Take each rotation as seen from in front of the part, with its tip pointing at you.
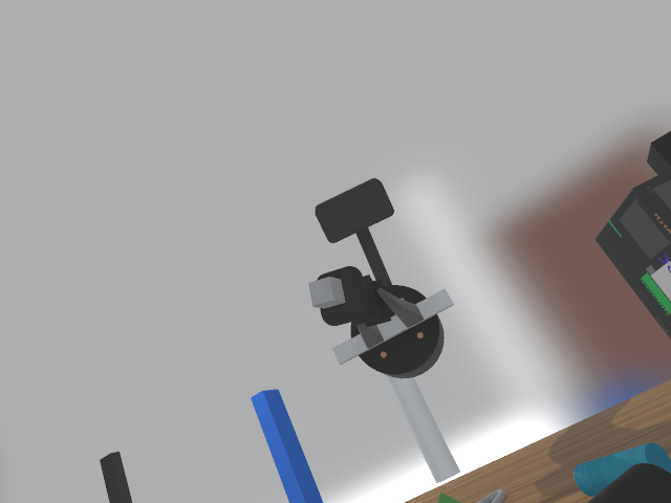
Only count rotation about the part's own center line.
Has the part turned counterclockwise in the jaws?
no
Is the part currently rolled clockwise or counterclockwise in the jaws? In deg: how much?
15 degrees clockwise
